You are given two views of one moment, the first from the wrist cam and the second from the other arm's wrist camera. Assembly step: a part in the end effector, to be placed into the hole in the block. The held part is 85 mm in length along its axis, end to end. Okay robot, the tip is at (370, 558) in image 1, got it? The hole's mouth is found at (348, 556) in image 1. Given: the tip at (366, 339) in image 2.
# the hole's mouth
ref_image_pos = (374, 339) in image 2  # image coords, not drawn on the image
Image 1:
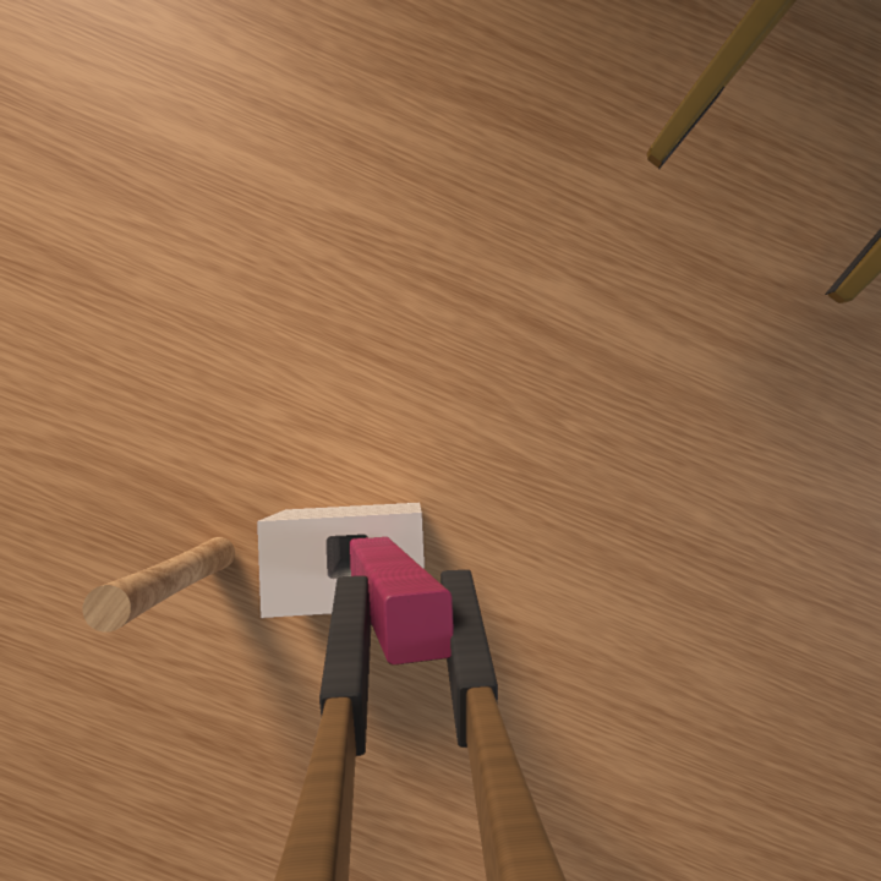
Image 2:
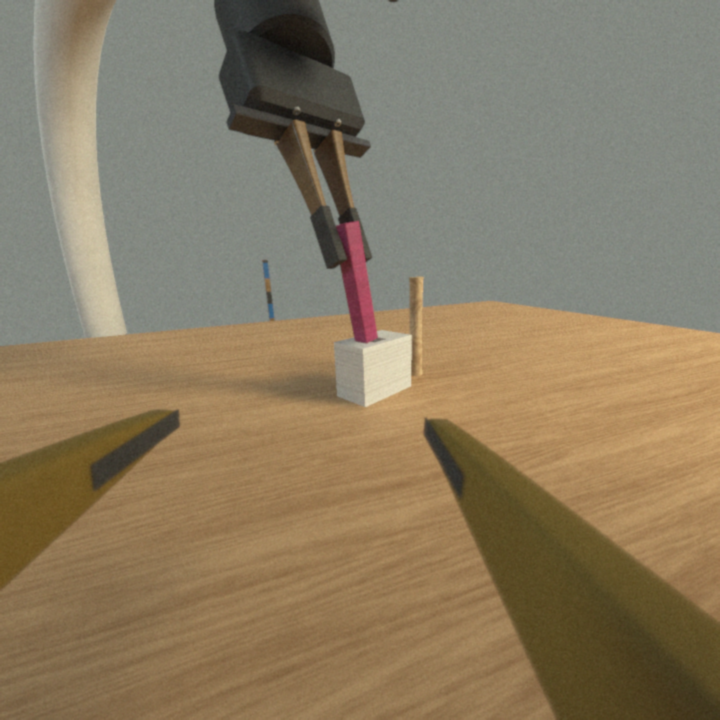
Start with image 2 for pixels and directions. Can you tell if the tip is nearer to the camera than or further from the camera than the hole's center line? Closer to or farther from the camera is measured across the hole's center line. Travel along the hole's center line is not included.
Nearer
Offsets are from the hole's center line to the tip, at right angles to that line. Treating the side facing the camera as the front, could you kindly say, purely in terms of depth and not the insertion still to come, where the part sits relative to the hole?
In front of it
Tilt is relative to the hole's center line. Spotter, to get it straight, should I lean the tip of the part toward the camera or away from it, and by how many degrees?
Toward the camera, 7.2°
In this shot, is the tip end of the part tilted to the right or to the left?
It's tilted to the right.
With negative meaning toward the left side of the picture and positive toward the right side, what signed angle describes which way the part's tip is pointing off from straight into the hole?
+7.7°
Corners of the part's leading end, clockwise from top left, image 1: (349, 539), (390, 536), (391, 576), (351, 580)
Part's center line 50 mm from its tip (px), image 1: (393, 589)
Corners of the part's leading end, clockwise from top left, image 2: (353, 341), (366, 335), (378, 337), (366, 344)
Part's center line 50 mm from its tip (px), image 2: (354, 275)
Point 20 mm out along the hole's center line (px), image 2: (373, 314)
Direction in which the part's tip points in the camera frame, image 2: [0.18, 0.90, 0.40]
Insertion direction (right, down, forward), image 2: [0.04, 0.96, 0.29]
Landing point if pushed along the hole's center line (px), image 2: (366, 341)
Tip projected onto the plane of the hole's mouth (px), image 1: (371, 557)
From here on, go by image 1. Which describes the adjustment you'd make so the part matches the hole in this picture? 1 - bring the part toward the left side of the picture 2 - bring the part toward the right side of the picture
1
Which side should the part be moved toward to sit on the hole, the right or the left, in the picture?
left
